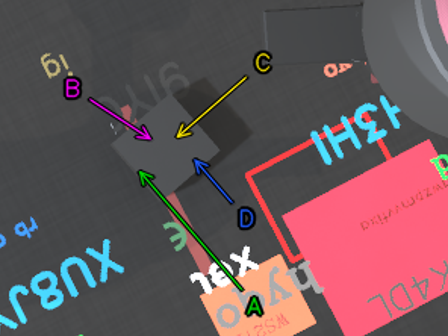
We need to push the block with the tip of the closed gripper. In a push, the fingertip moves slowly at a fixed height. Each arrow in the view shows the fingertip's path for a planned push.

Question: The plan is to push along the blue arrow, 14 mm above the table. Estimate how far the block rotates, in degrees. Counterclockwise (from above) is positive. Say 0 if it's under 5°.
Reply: 11
